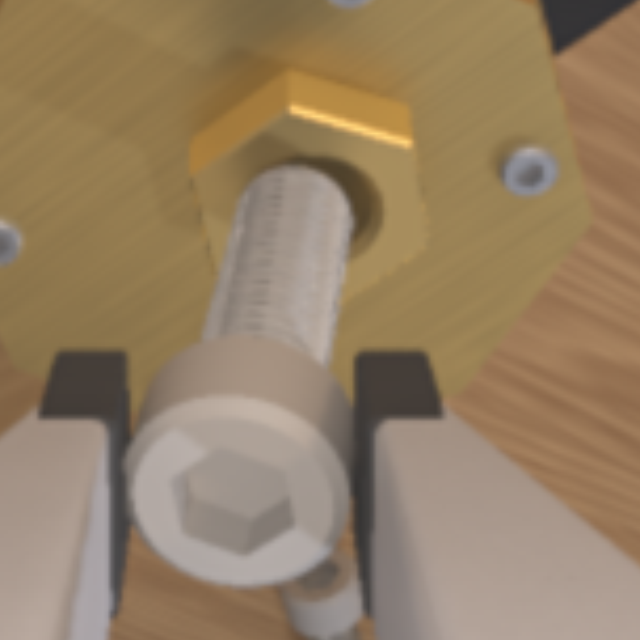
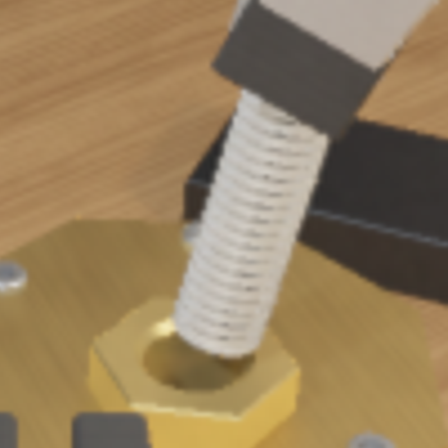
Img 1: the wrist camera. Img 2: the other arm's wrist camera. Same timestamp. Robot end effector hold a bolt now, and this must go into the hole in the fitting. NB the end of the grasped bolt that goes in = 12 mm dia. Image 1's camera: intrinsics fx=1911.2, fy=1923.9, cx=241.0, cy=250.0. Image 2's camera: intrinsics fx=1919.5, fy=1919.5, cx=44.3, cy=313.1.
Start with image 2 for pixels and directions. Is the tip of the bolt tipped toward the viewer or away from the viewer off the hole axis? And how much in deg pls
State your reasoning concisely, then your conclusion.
If it were straight, the bolt would be seen about 53° from end-on
It's seen about 58° from end-on
Its back end leans 58 - 53 = 5° away from the viewer, so its tip points toward the viewer
Answer: Toward, 5°
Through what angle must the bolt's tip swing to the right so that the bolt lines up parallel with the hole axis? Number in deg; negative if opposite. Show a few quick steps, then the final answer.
Tip at [215, 330]
30 mm back along its center line: [282, 126]
If it were straight, that would be at [235, 128]
The difference has a component of 46.8 px to the right
At about 8.49 px/mm, that's 46.8 / 8.49 = 5.5 mm
Its back end leans asin(5.5 / 30) = 11° that way, so its tip points to the left
Answer: 11
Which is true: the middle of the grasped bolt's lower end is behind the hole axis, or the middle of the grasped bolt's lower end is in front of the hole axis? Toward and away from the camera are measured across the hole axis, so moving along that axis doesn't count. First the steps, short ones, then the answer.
Image 2: tip at [215, 330], hole at [194, 354]
Image 1: tip at [294, 215], hole at [311, 214]
Let g be the gap along the axis, d the offset away from image 2's camera, and s the offset to the right in image 2
s ≈ 2.4 mm
In image 2 it looks 3.2 mm out along the axis: 0.79 g + 0.62 d = 3.2
In image 1 it looks -1.7 mm across the axis (right is positive): -0.99 d - 0.16 s = -1.7
Solving: g = 3.0 mm, d = 1.3 mm
Answer: Behind
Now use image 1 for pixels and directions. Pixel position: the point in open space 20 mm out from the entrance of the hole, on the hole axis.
[317, 338]
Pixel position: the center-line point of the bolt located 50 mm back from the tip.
[232, 502]
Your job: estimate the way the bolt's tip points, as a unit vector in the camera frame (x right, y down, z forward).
[0.12, -0.47, 0.87]
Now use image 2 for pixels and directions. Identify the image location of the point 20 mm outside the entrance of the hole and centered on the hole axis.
[206, 224]
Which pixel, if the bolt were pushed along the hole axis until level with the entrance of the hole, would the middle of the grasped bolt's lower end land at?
[213, 349]
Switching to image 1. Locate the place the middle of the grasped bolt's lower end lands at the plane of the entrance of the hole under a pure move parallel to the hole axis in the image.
[294, 198]
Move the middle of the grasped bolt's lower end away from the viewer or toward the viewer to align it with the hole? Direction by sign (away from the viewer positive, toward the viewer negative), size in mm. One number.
2.1
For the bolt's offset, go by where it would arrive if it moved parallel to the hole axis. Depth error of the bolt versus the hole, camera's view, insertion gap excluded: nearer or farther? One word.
nearer
